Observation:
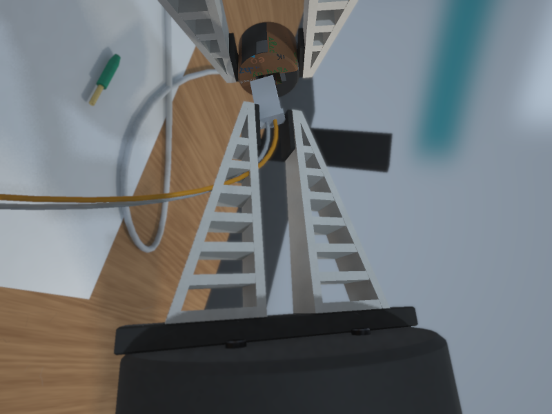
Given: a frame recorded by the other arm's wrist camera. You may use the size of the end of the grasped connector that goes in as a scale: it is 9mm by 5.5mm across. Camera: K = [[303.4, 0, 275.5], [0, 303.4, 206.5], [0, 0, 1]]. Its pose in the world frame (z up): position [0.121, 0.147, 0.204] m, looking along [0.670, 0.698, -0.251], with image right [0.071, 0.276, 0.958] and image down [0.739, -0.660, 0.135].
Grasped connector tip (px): (262, 82)
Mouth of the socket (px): (268, 80)
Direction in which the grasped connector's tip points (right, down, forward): [-0.18, -0.92, 0.35]
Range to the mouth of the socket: 13.0 cm
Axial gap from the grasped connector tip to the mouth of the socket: 2.8 mm
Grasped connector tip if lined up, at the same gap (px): (268, 85)
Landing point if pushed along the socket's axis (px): (262, 77)
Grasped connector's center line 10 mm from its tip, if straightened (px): (263, 103)
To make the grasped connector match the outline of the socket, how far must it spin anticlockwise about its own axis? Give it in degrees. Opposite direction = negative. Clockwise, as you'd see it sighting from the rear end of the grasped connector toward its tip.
0
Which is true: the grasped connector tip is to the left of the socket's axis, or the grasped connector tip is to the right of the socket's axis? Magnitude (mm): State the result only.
2.4 mm left
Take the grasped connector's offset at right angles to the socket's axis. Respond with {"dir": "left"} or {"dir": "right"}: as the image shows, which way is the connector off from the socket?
{"dir": "left"}
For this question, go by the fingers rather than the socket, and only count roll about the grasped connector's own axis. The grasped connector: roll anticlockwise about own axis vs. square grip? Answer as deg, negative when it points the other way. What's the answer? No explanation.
30
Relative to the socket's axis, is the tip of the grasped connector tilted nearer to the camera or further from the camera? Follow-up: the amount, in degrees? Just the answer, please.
0°
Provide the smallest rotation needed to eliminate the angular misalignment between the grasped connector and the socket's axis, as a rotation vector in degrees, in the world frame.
[8, 4, -1]
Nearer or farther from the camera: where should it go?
farther
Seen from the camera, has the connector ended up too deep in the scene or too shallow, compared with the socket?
Too shallow
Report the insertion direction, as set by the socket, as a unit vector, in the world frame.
[-0.46, 0.86, -0.25]
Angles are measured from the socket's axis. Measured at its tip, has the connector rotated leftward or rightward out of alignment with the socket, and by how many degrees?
Leftward, 9°
